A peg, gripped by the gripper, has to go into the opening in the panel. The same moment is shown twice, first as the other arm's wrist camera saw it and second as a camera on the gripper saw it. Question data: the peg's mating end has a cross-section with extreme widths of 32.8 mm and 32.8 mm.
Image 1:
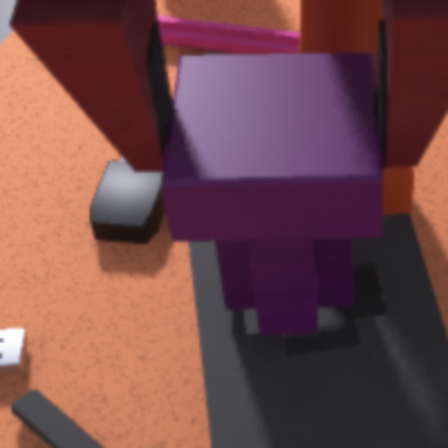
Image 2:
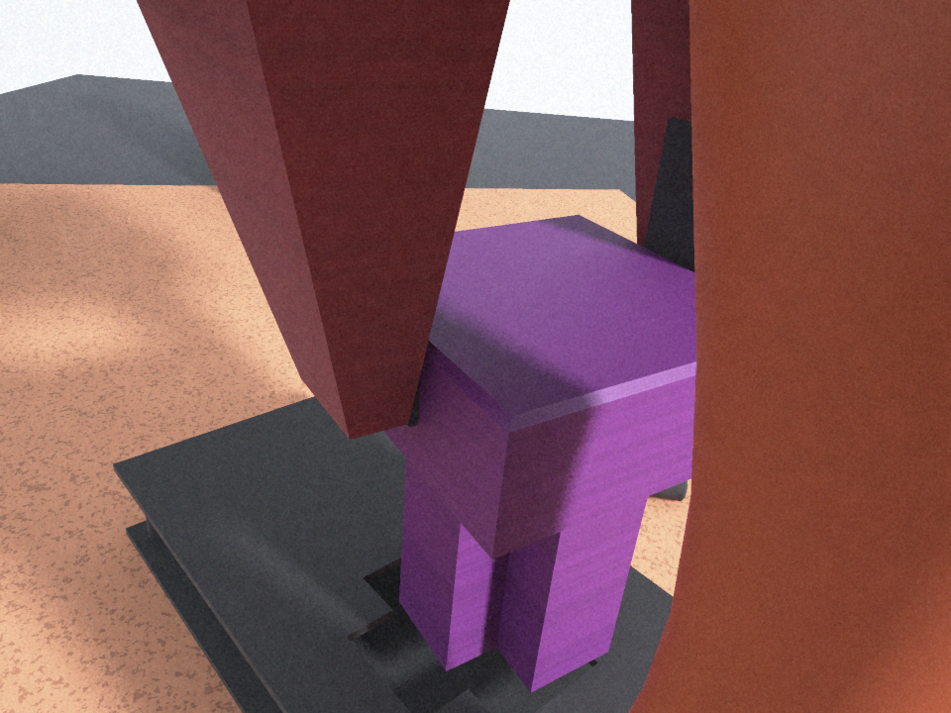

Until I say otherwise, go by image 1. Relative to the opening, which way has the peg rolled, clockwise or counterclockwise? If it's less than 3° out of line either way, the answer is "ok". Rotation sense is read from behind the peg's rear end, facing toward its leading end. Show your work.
Across its leading end, its midline runs from (231, 292) to (348, 289)
Matched to the opening, that would run from (231, 298) to (347, 282)
So it's rolled about 9° clockwise
Answer: Clockwise
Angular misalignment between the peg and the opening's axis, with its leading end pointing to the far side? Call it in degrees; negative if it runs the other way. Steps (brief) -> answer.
Leading end at (290, 290)
50 mm back along its center line: (276, 137)
If it were straight, that would be at (276, 140)
The difference has a component of 3.4 px to the far side
At about 2.87 px/mm, that's 3.4 / 2.87 = 1.2 mm
Its rear end leans asin(1.2 / 50) = 1° that way, so its leading end points to the near side
Answer: -1
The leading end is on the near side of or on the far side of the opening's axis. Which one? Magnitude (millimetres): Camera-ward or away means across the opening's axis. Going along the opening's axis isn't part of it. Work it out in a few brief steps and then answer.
Image 1: leading end at (290, 290), opening at (312, 297)
Image 2: leading end at (508, 601), opening at (474, 618)
Let g be the gap along the axis, d the offset away from image 1's camera, and s the offset to the right in image 1
s ≈ -5.8 mm
In image 1 it looks 2.1 mm out along the axis: 0.67 g + 0.74 d + 0.01 s = 2.1
In image 2 it looks 3.2 mm out along the axis: 0.68 g - 0.56 d - 0.48 s = 3.2
Solving: g = 1.7 mm, d = 1.4 mm
Answer: Far side, 1.4 mm
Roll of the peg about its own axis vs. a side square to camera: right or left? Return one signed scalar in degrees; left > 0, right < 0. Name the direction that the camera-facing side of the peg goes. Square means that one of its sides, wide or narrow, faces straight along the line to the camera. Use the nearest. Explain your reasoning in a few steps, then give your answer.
Across its leading end, its midline runs from (231, 292) to (348, 289)
Square to the camera, that would run from (231, 295) to (347, 285)
So it's rolled about 4° left
Answer: +4
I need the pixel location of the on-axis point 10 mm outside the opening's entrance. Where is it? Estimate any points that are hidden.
(310, 271)
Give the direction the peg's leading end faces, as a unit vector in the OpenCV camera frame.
[-0.01, 0.64, 0.77]
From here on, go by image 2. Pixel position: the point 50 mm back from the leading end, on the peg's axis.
(547, 335)
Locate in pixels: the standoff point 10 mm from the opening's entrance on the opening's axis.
(478, 573)
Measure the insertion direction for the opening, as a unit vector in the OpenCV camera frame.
[-0.07, 0.88, 0.47]
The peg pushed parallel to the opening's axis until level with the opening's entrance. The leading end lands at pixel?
(507, 608)
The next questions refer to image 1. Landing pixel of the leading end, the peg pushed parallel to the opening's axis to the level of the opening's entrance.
(290, 295)
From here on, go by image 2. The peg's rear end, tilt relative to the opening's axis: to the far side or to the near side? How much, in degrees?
Near side, 1°
